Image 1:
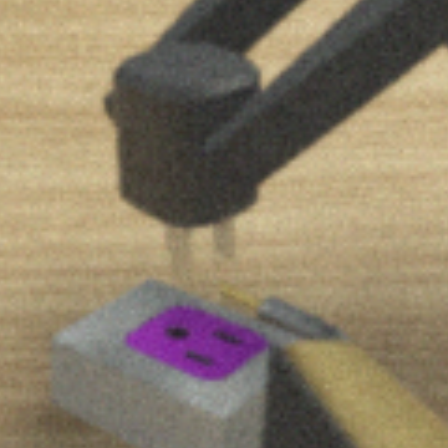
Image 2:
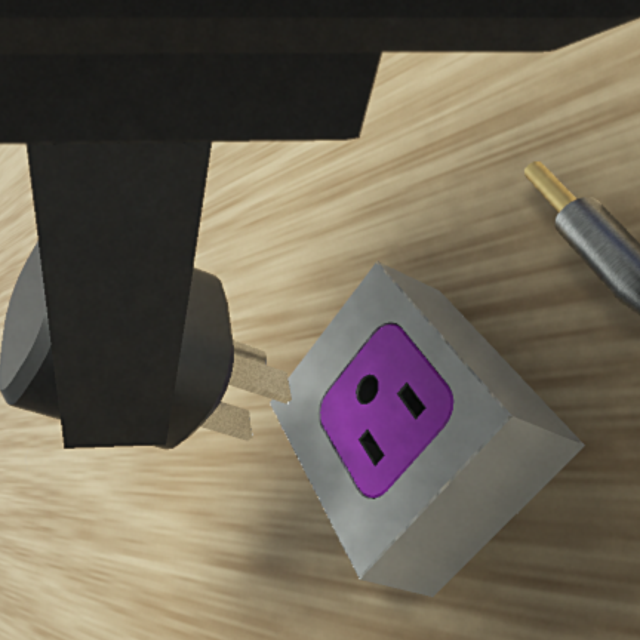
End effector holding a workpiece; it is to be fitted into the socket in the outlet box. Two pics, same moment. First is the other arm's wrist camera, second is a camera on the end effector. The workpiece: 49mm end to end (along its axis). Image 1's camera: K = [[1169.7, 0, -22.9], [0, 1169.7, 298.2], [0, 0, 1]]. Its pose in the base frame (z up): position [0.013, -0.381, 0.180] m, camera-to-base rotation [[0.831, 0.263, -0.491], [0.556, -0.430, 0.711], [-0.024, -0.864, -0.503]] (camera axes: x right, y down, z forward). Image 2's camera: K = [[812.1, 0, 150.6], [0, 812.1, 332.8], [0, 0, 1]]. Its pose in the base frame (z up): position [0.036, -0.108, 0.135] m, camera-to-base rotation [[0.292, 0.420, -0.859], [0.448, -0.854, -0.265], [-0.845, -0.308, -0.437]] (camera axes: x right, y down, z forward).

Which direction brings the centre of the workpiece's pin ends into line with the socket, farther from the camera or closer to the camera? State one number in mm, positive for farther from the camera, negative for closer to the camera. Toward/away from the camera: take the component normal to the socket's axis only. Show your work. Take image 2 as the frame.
Image 2: tip at [265, 386], socket at [379, 407]
Image 1: tip at [189, 257], socket at [196, 340]
Let g be the gap along the axis, d the offset away from image 2's camera, and s the offset downward in image 2
s ≈ 3.7 mm
In image 2 it looks 20.9 mm out along the axis: 0.74 g + 0.67 d - 0.01 s = 20.9
In image 1 it looks -3.3 mm across the axis (right is positive): -1.0 d - 0.09 s = -3.3
Solving: g = 25.6 mm, d = 3.0 mm
Final answer: -3.0
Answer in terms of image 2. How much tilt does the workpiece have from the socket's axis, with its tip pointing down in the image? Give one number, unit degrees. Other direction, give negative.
-1
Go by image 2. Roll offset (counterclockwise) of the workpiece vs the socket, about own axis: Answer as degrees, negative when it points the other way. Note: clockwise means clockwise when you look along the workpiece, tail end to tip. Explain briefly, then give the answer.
Across its tip, its midline runs from [244, 406] to [286, 364]
Matched to the socket, that would run from [246, 413] to [284, 357]
So it's rolled about 15° clockwise
Final answer: -15
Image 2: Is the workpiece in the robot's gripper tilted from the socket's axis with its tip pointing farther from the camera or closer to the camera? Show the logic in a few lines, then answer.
If it were straight, the workpiece would be seen about 55° from end-on
It's seen about 60° from end-on
Its tail end leans 60 - 55 = 5° farther from the camera, so its tip points closer to the camera
Final answer: Closer
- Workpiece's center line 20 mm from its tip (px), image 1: [187, 181]
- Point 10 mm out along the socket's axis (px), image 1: [199, 306]
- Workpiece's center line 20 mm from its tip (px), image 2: [173, 355]
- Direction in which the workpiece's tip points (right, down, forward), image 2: [0.88, 0.30, 0.36]
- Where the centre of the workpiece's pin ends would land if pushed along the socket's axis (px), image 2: [363, 421]
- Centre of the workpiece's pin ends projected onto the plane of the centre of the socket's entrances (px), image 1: [182, 346]
